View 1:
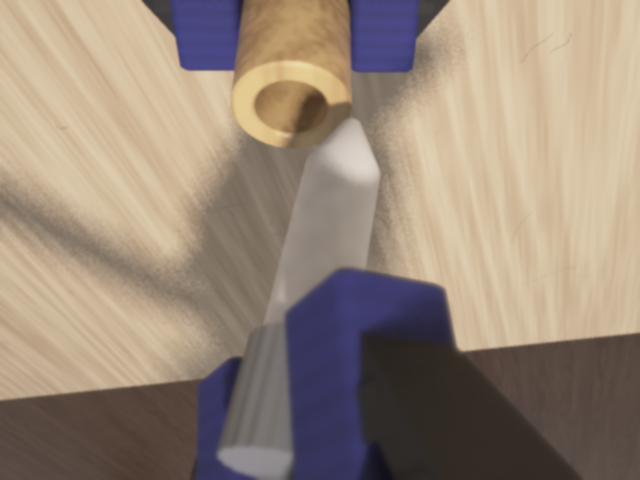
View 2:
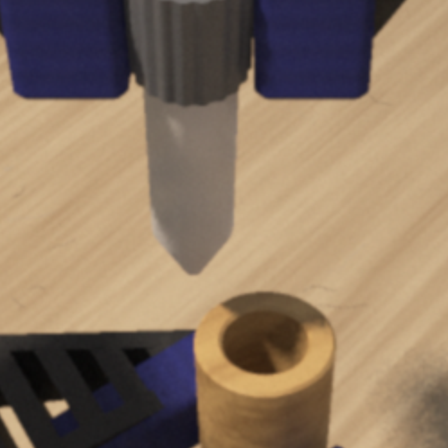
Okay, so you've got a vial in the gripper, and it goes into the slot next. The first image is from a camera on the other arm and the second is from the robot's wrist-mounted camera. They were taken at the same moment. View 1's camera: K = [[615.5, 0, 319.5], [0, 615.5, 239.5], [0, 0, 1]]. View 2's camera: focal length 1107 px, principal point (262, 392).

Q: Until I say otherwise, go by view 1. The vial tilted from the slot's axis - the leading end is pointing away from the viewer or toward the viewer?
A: Away

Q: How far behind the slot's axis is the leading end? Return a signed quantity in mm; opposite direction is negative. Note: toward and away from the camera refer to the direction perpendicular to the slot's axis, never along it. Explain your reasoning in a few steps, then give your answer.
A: View 1: leading end at (352, 124), slot at (291, 110)
View 2: leading end at (193, 267), slot at (265, 339)
Let g be the gap along the axis, d the offset away from view 1's camera, and s the offset to the right in view 1
s ≈ 7.5 mm
In view 1 it looks 1.2 mm out along the axis: 0.72 g + 0.7 d - 0.05 s = 1.2
In view 2 it looks -7.7 mm across the axis (right is positive): 0.87 d - 0.5 s = -7.7
Solving: g = 6.6 mm, d = -4.5 mm
Answer: -4.5

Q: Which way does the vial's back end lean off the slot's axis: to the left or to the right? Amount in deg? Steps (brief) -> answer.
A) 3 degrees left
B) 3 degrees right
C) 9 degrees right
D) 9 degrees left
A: Leading end at (352, 124)
30 mm back along its center line: (302, 363)
If it were straight, that would be at (356, 374)
The difference has a component of 54.8 px to the left
At about 11.28 px/mm, that's 54.8 / 11.28 = 4.9 mm
Its back end leans asin(4.9 / 30) = 9° that way, so its leading end points to the right
Answer: D
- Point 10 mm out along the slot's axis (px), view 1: (287, 171)
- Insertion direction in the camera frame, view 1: [0.02, -0.84, 0.54]
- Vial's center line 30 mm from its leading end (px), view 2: (190, 50)
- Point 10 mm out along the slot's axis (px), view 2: (266, 272)
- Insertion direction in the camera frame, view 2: [-0.01, 0.64, 0.77]
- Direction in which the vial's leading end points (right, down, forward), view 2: [-0.05, 0.50, 0.86]
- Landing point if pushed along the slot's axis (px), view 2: (195, 310)
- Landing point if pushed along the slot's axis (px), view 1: (351, 84)

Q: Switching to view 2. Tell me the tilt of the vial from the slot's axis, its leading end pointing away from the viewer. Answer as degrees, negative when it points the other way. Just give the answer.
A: 10

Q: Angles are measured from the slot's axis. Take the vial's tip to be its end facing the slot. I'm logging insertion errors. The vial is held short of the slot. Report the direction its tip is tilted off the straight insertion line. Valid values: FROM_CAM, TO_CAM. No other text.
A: FROM_CAM
